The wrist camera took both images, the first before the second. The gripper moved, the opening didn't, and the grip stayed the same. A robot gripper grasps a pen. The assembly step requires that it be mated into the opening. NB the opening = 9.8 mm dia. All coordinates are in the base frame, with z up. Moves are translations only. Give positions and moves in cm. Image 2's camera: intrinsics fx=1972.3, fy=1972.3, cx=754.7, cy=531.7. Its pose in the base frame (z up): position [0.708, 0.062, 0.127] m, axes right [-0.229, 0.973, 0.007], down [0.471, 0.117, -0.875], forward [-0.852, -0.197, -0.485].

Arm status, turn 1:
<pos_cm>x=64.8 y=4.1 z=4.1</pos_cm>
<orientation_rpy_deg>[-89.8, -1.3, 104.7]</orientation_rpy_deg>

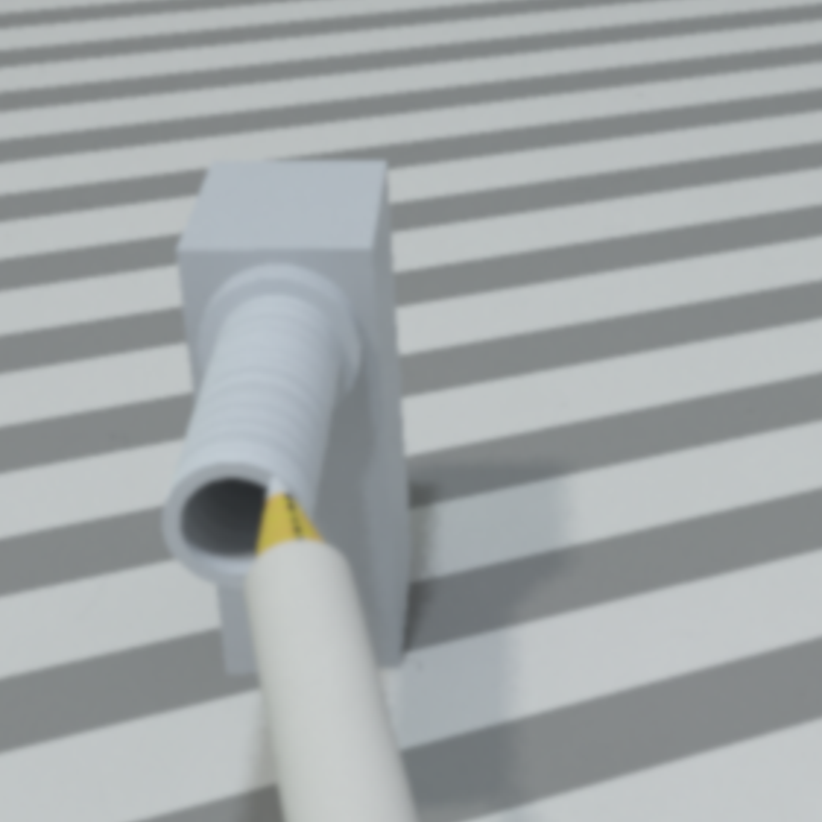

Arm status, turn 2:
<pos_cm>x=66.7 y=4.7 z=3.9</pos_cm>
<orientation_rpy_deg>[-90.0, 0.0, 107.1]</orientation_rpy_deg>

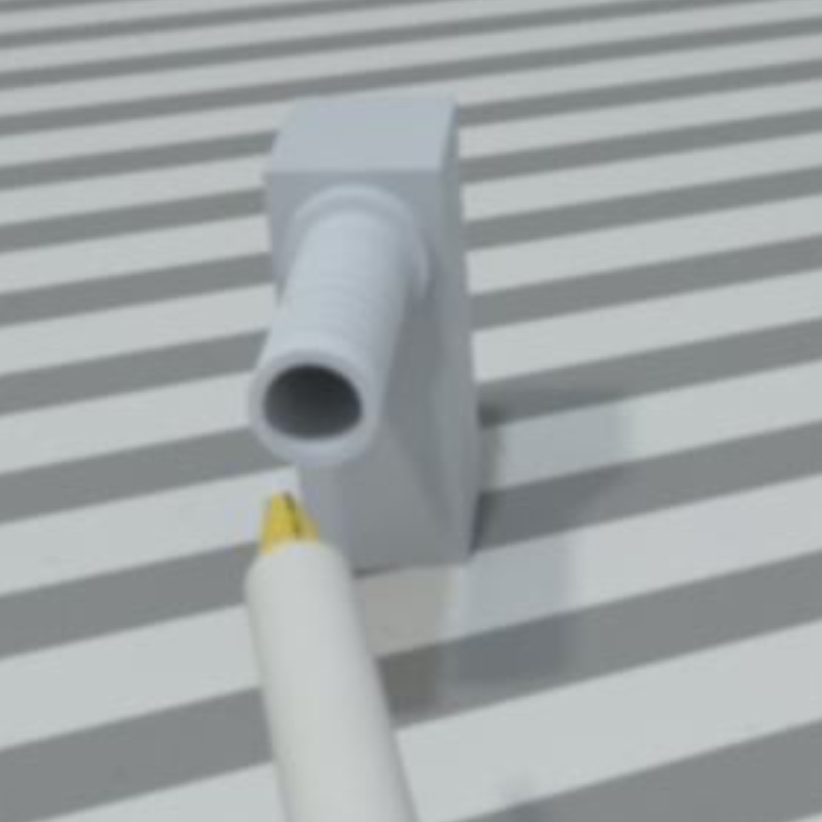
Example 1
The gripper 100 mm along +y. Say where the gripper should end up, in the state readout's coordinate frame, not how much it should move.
x=66.7 y=14.7 z=3.9

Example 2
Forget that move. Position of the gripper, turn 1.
x=64.8 y=4.1 z=4.1

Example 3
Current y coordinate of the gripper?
4.7

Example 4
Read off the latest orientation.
[-90.0, 0.0, 107.1]

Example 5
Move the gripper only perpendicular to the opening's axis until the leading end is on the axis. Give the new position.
x=66.7 y=4.7 z=3.6
